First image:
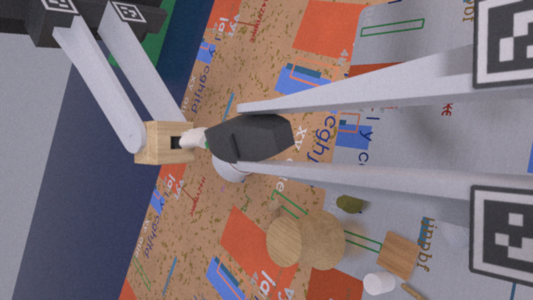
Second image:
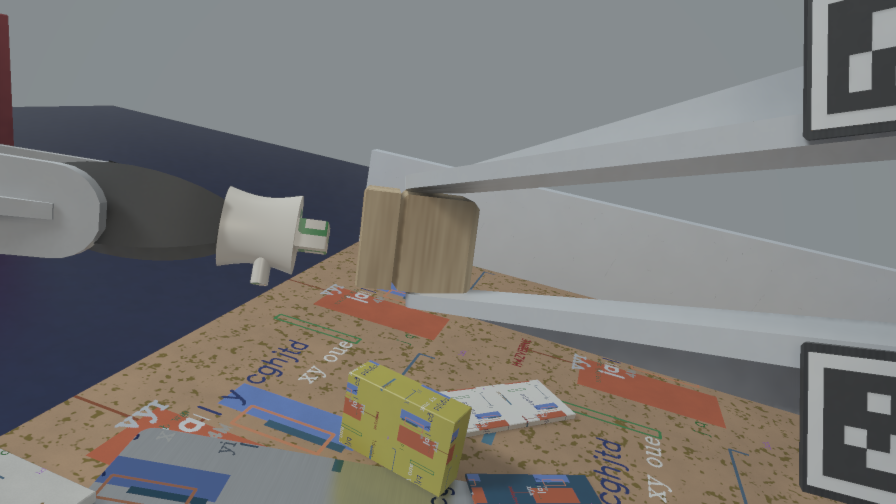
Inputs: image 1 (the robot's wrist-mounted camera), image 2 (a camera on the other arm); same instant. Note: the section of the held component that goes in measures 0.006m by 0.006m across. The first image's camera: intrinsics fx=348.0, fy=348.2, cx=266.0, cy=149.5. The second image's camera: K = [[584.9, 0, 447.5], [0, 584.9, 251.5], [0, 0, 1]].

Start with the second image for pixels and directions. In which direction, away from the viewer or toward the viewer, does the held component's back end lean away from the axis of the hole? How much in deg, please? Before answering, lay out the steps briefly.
Tip at [327, 238]
30 mm back along its center line: [182, 220]
If it were straight, that would be at [182, 223]
The difference has a component of 0.2 px away from the viewer
At about 1.61 px/mm, that's 0.2 / 1.61 = 0.1 mm
Its back end leans asin(0.1 / 30) = 0° that way
Answer: 0°

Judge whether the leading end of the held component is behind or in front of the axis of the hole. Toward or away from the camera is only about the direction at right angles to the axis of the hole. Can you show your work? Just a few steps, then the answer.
The second image: tip at [327, 238], hole at [361, 232]
The first image: tip at [187, 137], hole at [176, 142]
Let g be the gap along the axis, d the offset away from the second image's camera, and s the offset downward in the second image
s ≈ 2.1 mm
In the second image it looks 7.1 mm out along the axis: 1.0 g - 0.03 d = 7.1
In the first image it looks -2.5 mm across the axis (down is positive): 0.99 d - 0.15 s = -2.5
Solving: g = 7.0 mm, d = -2.2 mm
Answer: In front

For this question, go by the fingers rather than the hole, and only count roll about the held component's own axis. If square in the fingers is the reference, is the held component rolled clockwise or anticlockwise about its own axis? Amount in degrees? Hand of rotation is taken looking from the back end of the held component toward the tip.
20° anticlockwise

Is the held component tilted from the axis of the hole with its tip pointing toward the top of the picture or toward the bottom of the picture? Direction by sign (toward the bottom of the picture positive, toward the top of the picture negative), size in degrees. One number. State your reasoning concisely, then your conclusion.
Tip at [327, 238]
30 mm back along its center line: [182, 220]
If it were straight, that would be at [182, 223]
The difference has a component of 2.7 px toward the top of the picture
At about 4.79 px/mm, that's 2.7 / 4.79 = 0.6 mm
Its back end leans asin(0.6 / 30) = 1° that way, so its tip points toward the bottom of the picture
Answer: 1

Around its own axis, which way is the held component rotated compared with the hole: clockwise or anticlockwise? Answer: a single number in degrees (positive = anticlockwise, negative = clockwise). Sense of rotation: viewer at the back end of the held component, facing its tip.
20

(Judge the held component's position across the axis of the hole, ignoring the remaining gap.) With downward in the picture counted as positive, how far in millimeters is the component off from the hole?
+2.1 mm

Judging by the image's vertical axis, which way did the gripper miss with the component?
Down

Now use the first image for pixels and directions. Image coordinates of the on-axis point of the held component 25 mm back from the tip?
[220, 137]

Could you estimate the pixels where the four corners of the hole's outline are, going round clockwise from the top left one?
[170, 136], [181, 136], [182, 149], [170, 149]

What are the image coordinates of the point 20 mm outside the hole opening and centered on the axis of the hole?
[200, 142]

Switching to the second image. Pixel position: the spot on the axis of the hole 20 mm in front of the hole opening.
[268, 222]

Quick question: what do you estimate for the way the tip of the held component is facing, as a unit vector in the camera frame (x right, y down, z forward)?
[0.99, 0.12, 0.11]

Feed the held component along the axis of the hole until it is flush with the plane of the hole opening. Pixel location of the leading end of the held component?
[360, 242]

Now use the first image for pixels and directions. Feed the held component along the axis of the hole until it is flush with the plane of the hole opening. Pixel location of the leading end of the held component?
[179, 137]

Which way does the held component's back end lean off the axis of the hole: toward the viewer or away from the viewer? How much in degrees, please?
1° toward
